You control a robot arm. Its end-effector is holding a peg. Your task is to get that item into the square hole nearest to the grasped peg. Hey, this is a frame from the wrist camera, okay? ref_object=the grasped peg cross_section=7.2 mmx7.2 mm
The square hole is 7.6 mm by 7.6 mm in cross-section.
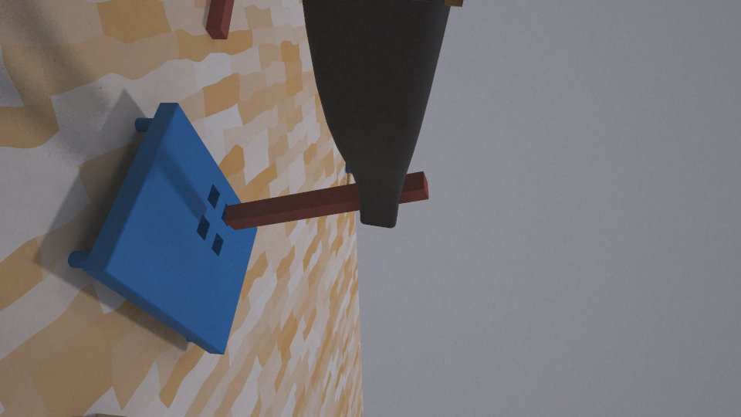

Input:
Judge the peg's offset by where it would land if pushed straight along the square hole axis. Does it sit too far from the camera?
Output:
Yes.
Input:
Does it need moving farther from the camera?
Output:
No.
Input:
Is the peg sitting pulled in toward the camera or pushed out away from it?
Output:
Pushed out away from the camera, 1.8 mm.
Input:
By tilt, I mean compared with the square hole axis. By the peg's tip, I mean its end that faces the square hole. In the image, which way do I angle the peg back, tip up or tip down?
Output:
Tip up
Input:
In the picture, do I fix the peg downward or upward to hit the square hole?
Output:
Fix it downward in the picture.
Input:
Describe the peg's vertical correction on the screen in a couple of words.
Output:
Move it down
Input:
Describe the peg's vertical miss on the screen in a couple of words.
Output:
Too far up
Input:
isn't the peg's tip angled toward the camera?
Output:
no
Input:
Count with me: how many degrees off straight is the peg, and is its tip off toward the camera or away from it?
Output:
8 degrees, away from the camera.
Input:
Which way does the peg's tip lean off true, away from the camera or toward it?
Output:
Away
